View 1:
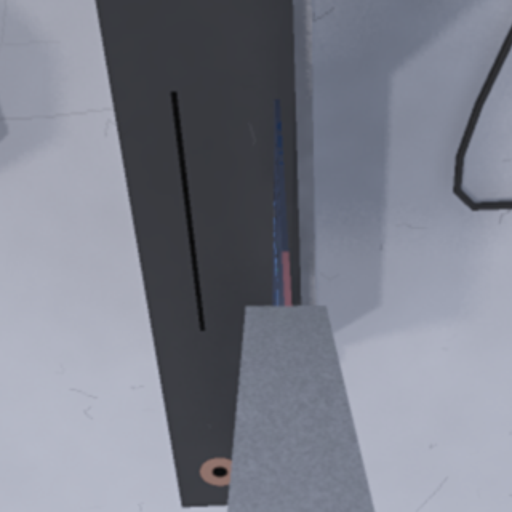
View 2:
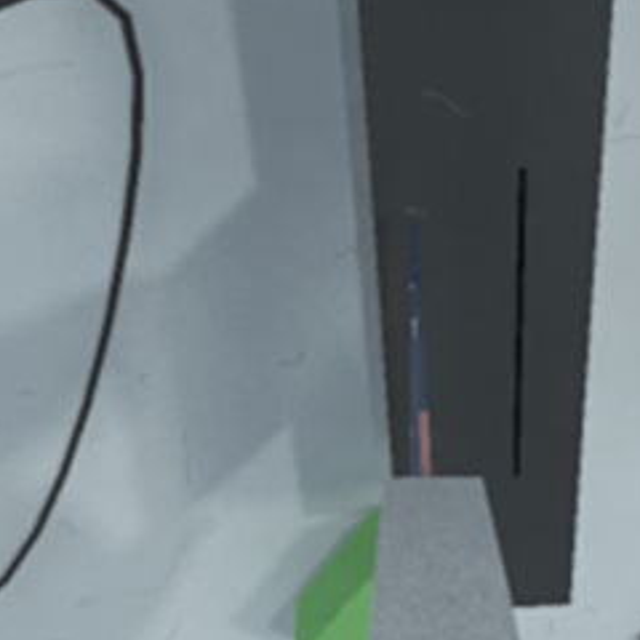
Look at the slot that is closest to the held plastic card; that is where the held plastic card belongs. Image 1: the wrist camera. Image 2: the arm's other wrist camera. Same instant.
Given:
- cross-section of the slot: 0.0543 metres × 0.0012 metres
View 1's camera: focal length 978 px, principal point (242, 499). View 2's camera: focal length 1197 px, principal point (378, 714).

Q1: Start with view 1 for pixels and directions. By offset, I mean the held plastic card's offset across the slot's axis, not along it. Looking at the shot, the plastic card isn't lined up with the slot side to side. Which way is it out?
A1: Right

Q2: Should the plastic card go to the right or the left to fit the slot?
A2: It should go to the left.

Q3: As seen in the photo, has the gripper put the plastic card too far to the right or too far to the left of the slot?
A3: It has put it too far to the right.

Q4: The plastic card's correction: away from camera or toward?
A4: Away from the camera.

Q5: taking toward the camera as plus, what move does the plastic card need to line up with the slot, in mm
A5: -3.8 mm

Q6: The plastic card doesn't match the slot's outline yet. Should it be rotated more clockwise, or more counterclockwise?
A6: It should be rotated more counterclockwise.
